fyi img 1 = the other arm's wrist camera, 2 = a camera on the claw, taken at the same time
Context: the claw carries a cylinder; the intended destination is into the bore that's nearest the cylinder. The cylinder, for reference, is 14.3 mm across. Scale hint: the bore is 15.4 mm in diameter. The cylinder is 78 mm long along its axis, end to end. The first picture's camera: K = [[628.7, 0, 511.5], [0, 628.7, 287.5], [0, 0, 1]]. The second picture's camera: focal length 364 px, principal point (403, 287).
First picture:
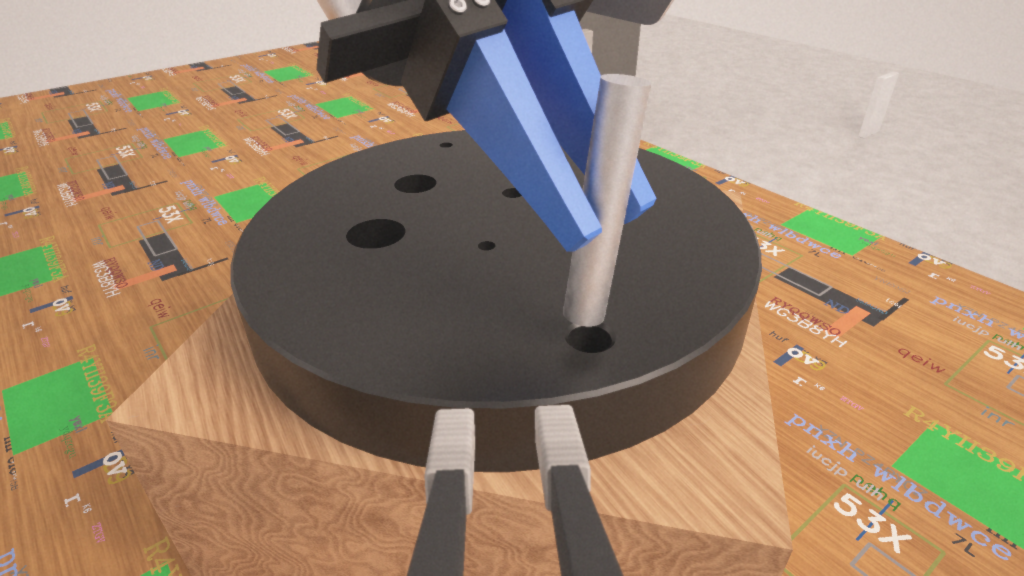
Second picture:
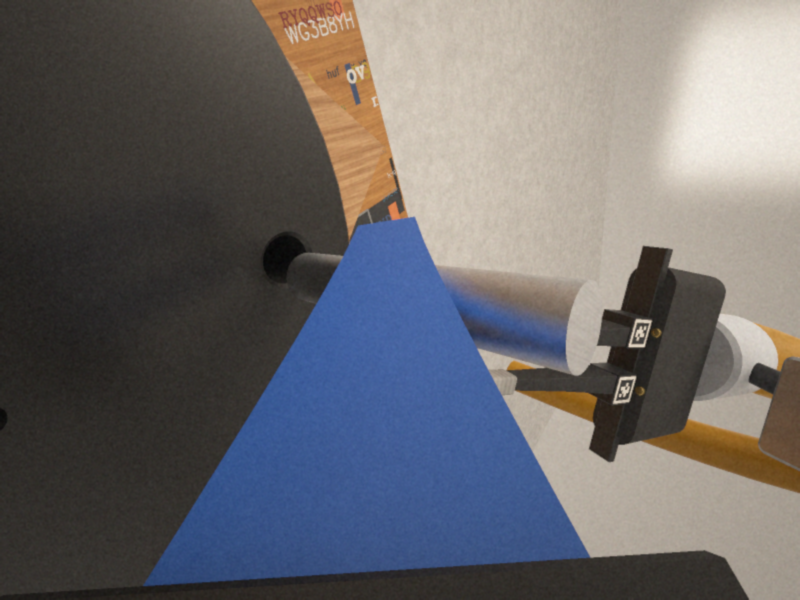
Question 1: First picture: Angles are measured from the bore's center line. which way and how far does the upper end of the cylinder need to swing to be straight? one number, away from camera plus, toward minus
-5.8°

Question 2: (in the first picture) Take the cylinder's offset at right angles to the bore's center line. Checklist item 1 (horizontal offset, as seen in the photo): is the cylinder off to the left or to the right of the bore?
Left

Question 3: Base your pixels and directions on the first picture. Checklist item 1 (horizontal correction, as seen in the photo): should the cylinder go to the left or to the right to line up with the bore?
Right

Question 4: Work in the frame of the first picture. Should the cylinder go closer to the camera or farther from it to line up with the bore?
Farther

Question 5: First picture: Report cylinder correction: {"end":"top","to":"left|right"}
{"end":"top","to":"left"}
